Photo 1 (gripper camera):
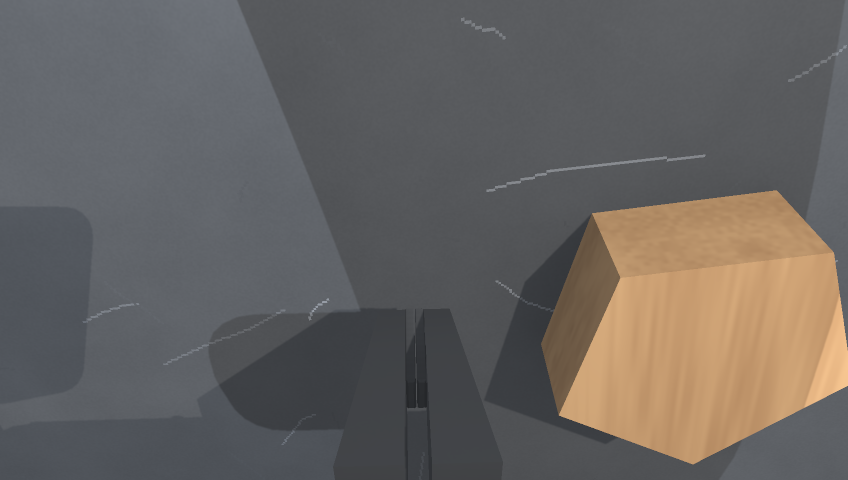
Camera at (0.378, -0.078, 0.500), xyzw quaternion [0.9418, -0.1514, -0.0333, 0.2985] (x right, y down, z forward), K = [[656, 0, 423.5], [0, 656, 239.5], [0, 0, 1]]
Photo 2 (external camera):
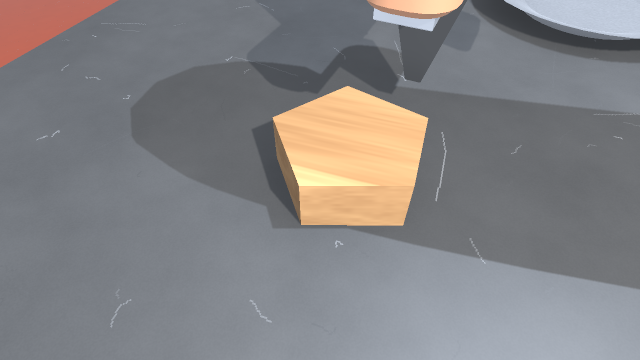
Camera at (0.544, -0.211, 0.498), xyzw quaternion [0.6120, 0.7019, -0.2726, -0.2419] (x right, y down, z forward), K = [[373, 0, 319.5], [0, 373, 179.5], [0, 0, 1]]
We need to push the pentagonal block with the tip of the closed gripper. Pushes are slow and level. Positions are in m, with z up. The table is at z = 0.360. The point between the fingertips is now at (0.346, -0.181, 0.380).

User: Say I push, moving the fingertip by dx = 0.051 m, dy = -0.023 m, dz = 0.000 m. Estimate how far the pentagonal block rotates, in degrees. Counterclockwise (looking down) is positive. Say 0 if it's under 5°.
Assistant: 0
